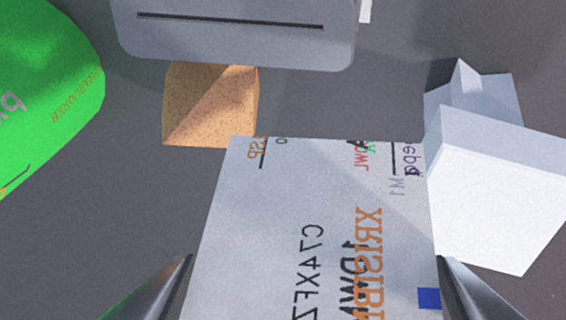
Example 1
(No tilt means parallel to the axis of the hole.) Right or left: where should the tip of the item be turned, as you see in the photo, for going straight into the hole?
right

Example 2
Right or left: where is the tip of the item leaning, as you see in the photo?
left

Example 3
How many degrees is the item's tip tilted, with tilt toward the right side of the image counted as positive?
-4°

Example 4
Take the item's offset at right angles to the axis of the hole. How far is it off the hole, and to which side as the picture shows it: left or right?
36.9 mm to the right

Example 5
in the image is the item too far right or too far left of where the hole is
too far right

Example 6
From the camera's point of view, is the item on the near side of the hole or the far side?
The far side.

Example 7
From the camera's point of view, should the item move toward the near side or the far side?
Toward the near side.

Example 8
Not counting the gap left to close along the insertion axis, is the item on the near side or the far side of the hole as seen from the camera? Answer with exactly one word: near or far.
far
